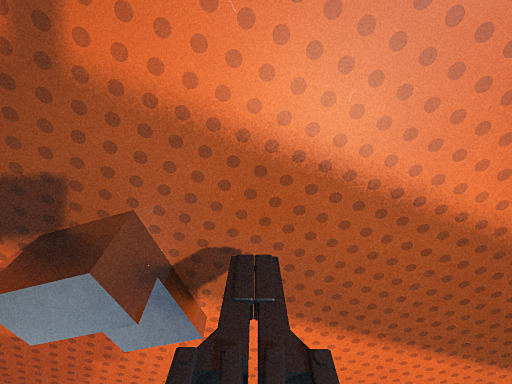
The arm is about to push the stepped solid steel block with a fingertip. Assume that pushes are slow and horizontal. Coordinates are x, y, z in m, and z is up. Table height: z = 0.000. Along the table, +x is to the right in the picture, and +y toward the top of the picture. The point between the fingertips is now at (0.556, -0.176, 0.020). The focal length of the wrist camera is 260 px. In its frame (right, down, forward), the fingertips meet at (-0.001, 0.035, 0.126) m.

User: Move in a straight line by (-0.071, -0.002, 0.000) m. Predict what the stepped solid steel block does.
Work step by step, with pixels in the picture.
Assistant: The push goes from (254, 264) to (110, 267).
In the picture, it goes mostly left.
The center of mass is at (110, 290). Projected to the push's height, it's at (106, 296).
The push's line passes above the center of mass.
Pushing left, above the center of mass, turns it counterclockwise.
Answer: It slides, and turns counterclockwise by about 20° (seen from above).
